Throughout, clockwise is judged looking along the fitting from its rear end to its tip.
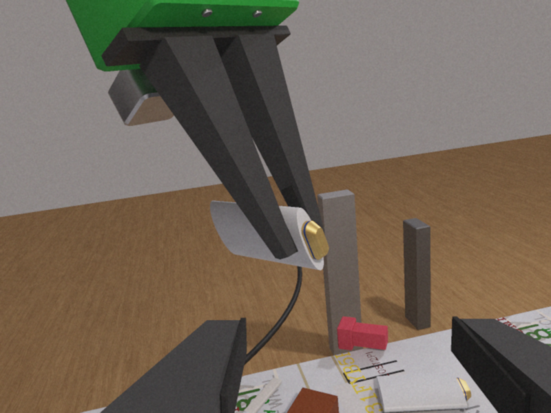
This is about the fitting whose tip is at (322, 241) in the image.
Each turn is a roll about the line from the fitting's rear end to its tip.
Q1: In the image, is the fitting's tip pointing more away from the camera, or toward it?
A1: toward

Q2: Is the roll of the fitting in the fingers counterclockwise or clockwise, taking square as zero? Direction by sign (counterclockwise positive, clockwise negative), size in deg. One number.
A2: -19
